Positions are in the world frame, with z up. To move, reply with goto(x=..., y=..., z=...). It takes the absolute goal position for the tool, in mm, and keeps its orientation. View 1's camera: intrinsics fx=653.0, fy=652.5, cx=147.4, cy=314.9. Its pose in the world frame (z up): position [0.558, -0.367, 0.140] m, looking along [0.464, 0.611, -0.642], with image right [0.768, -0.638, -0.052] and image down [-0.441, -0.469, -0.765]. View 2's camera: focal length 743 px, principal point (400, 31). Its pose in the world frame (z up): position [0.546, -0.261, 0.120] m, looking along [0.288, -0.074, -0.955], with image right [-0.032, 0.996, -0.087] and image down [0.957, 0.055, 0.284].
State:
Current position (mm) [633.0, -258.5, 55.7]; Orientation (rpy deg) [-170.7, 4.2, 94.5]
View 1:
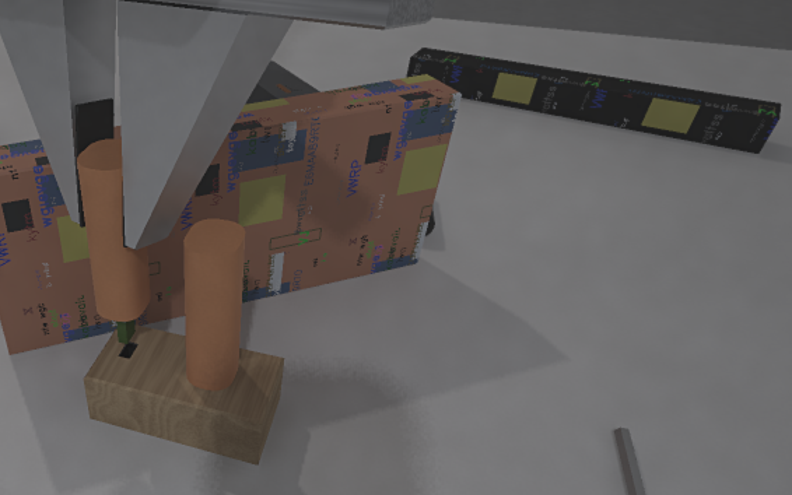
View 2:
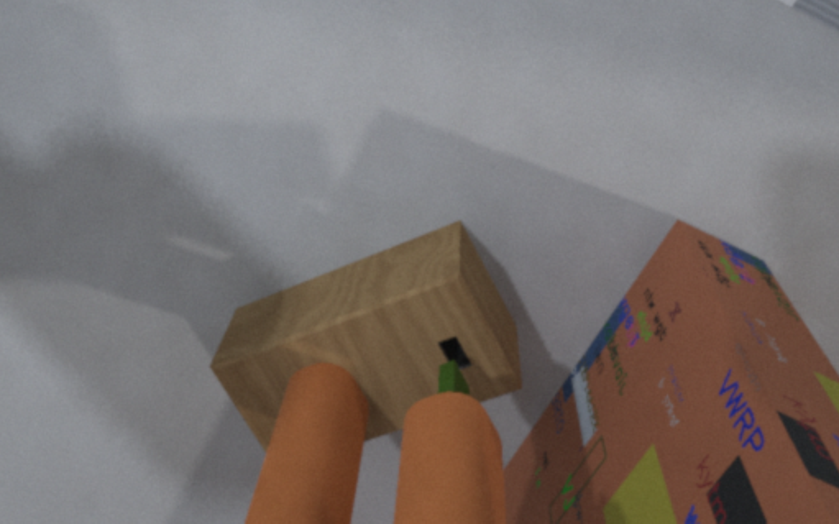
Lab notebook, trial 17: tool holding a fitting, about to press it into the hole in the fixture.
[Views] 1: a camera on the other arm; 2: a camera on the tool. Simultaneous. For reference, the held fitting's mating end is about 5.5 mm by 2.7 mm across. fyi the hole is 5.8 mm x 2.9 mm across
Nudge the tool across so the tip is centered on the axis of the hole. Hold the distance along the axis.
goto(x=633.0, y=-258.5, z=55.7)
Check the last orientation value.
[-170.7, 4.2, 94.5]
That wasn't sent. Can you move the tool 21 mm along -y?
goto(x=633.0, y=-279.5, z=55.7)
